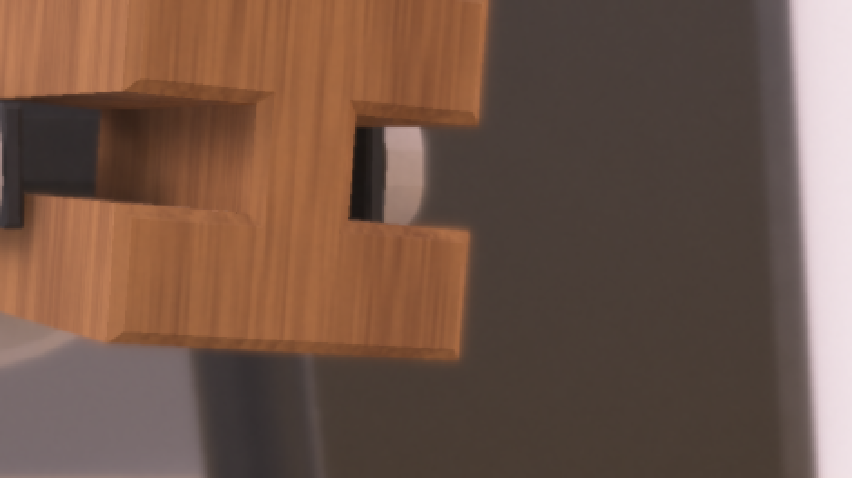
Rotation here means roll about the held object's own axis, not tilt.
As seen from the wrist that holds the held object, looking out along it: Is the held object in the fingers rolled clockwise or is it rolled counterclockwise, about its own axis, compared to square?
counterclockwise
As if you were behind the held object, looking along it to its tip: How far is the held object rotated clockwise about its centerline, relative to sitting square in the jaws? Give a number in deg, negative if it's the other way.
-4
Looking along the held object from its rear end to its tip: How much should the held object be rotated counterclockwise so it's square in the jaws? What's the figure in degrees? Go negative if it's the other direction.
-4
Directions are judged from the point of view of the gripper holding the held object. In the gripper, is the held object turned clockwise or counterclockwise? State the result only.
counterclockwise
